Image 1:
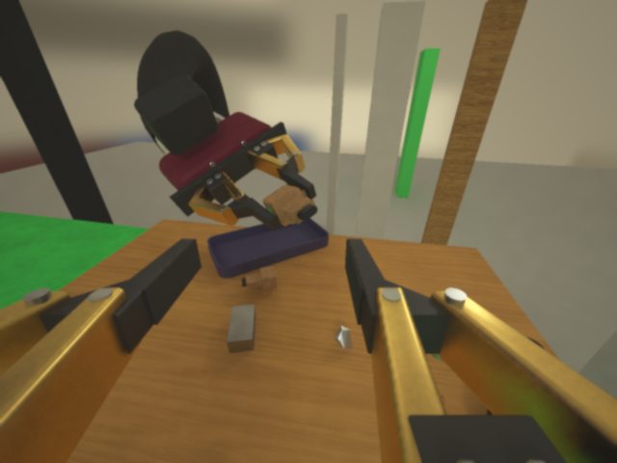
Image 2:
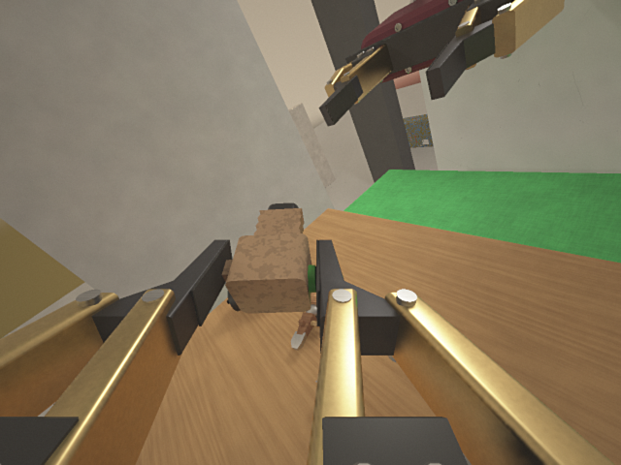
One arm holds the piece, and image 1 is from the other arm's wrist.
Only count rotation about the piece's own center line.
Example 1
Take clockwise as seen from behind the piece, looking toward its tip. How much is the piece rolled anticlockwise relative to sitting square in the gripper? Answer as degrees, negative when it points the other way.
5
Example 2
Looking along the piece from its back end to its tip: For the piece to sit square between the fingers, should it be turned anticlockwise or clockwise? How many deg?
clockwise, 5°
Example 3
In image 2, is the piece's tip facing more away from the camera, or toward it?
away
